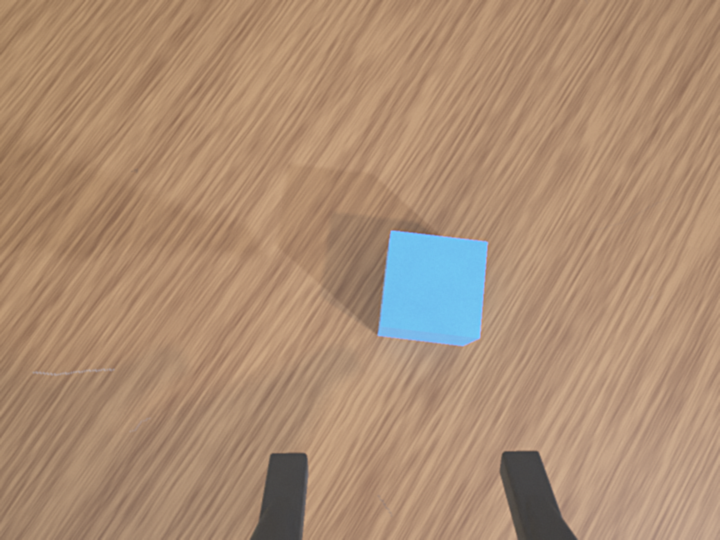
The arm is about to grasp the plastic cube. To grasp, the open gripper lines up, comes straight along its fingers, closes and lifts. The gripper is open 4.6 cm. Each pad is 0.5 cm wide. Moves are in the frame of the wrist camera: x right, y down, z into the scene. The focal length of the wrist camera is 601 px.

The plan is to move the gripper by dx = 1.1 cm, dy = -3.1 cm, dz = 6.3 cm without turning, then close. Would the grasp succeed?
Yes.

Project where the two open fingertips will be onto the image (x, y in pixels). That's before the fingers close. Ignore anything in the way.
(356, 314) and (489, 313)
